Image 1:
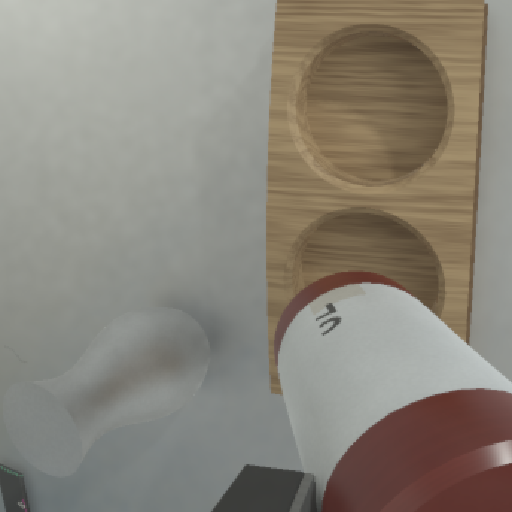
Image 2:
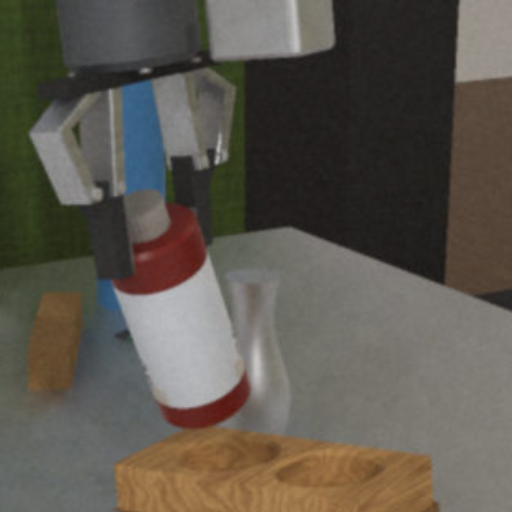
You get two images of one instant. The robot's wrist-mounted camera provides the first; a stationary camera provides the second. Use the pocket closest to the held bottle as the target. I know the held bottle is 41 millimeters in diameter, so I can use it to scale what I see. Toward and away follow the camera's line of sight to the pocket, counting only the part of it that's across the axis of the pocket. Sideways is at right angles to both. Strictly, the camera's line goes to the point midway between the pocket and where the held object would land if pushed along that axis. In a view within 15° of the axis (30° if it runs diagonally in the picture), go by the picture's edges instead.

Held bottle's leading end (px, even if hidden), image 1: [351, 343]
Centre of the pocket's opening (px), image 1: [362, 287]
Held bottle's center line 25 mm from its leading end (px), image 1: [375, 383]
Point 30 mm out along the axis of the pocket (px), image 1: [342, 325]
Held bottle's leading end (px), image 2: [206, 401]
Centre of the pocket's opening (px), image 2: [227, 453]
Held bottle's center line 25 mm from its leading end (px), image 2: [190, 356]
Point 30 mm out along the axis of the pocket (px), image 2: [221, 387]
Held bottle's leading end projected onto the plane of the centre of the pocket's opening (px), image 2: [211, 451]
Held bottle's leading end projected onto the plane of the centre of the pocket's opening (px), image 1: [365, 313]

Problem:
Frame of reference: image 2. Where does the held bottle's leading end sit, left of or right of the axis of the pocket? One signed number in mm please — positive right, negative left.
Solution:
-6.9

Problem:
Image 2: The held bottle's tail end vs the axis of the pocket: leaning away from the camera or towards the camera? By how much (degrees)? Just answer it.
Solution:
20° towards

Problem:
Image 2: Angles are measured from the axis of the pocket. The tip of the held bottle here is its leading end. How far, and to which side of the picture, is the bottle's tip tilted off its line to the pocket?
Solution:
11° to the right

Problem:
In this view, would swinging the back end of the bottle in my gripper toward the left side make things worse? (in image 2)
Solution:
Yes

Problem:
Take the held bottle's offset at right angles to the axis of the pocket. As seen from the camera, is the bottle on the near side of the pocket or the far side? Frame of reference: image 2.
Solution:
far

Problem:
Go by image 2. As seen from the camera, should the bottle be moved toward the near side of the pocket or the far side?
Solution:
near
